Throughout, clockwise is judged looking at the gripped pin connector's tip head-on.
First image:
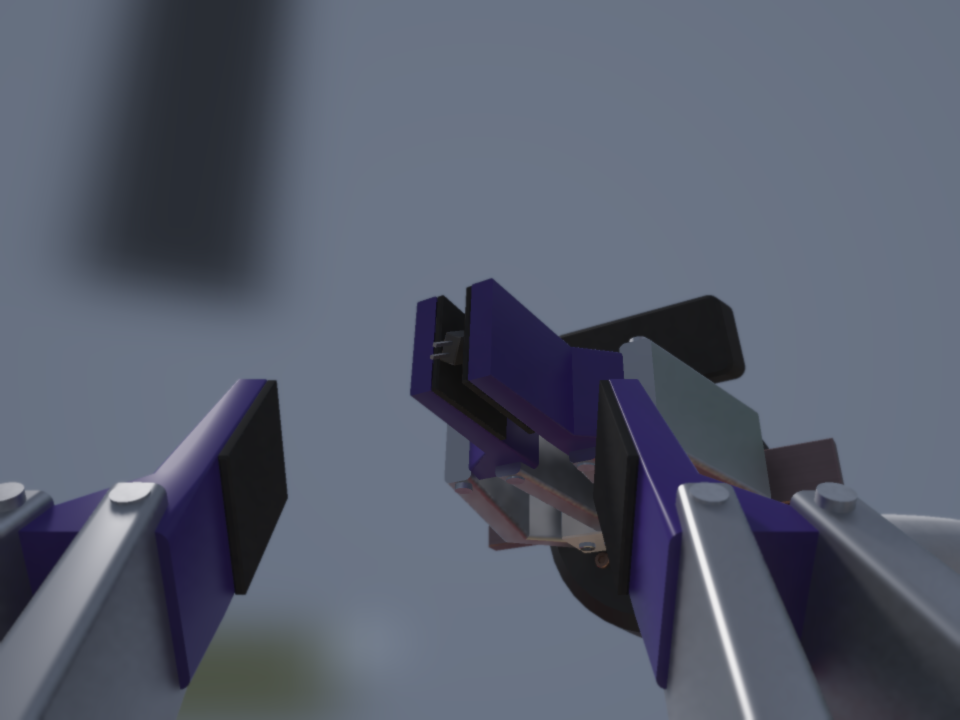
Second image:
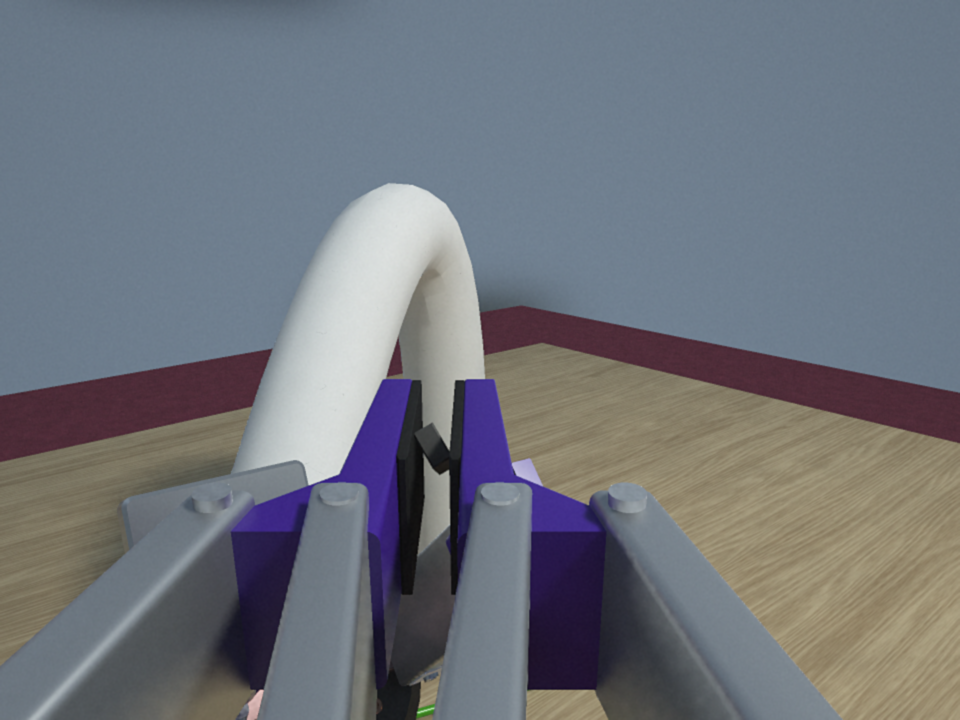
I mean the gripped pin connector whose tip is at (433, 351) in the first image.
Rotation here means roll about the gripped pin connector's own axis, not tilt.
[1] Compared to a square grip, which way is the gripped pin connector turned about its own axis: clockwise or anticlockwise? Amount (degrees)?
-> Clockwise, 31°
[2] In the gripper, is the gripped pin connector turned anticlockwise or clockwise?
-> Clockwise
